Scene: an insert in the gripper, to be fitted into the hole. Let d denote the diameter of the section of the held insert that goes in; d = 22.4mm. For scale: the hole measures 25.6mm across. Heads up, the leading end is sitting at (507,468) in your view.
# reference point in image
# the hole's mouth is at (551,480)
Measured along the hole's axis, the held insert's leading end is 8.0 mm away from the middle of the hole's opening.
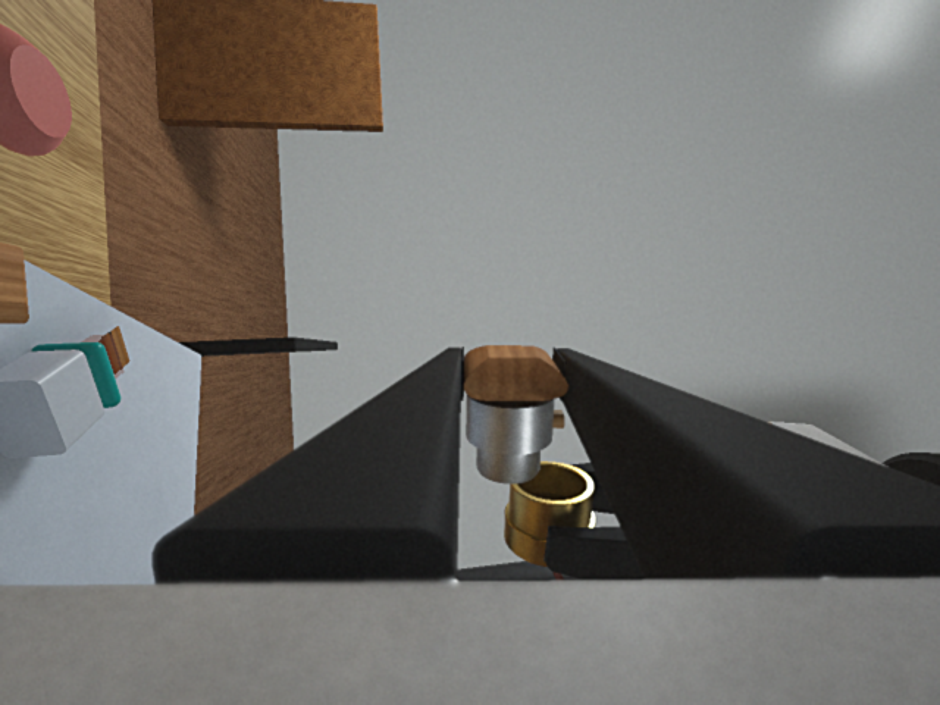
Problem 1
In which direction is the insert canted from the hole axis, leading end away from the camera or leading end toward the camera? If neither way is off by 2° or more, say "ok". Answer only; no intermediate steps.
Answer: ok
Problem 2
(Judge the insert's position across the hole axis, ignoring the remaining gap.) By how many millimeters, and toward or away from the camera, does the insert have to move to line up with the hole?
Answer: 8.0 mm away from the camera.
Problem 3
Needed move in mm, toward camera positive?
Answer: -8.0 mm
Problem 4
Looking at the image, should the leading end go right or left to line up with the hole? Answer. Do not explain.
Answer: Right
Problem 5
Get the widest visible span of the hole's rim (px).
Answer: 70 px
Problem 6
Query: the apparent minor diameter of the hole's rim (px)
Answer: 35 px
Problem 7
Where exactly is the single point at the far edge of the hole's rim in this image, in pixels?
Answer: (550,464)
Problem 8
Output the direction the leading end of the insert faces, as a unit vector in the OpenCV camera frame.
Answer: [-0.02, 0.97, 0.24]
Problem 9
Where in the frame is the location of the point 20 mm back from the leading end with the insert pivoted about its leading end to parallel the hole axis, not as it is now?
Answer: (509,415)
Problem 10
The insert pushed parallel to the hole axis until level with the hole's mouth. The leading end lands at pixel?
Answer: (507,488)
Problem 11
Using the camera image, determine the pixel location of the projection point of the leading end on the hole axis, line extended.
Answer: (552,460)
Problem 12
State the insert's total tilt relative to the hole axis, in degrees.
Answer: 0.0°
